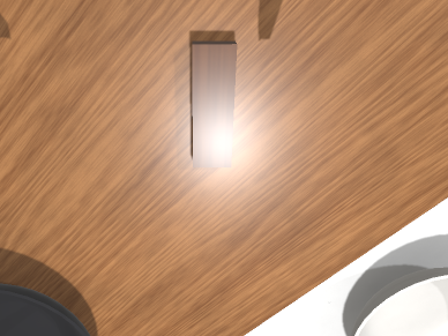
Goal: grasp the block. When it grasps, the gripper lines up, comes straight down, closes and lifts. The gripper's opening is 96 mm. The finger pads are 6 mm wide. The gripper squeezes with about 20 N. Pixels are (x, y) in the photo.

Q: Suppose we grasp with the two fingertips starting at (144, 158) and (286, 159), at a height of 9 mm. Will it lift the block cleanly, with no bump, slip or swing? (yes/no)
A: yes
